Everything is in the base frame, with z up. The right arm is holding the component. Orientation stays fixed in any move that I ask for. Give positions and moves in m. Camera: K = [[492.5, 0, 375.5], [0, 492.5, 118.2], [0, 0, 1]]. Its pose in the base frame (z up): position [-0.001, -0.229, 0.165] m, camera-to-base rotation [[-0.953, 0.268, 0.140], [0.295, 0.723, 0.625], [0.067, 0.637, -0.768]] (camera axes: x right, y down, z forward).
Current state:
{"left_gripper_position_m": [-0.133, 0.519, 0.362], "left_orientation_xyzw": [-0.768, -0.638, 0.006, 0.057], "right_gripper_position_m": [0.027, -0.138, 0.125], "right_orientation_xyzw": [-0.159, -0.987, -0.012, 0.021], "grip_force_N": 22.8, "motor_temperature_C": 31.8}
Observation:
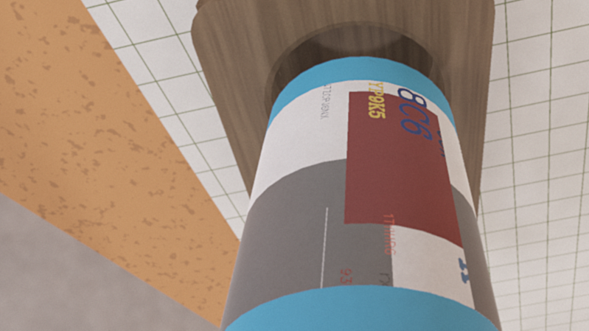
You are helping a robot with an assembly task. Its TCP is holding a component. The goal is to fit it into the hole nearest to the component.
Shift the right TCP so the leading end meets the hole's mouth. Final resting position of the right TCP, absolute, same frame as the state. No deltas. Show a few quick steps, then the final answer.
Now at [0.027, -0.138, 0.125]
Move by [0.000, 0.000, -0.013]
x: 0.027 + 0.000 = 0.027
y: -0.138 + 0.000 = -0.138
z: 0.125 - 0.013 = 0.112
Answer: [0.027, -0.138, 0.112]
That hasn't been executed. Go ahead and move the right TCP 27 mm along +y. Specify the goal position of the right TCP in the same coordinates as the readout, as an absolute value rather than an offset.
[0.027, -0.111, 0.125]
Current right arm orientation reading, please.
[-0.159, -0.987, -0.012, 0.021]
